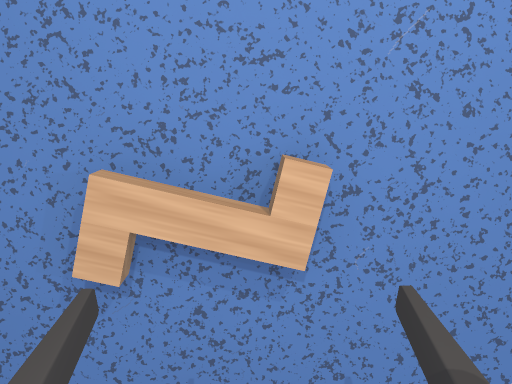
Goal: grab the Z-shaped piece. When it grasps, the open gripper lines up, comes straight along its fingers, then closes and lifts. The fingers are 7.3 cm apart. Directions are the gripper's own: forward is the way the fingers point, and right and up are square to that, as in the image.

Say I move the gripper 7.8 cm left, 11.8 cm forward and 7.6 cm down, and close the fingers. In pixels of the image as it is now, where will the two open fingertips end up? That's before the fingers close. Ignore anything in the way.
(46, 267) and (175, 266)

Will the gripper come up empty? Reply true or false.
false
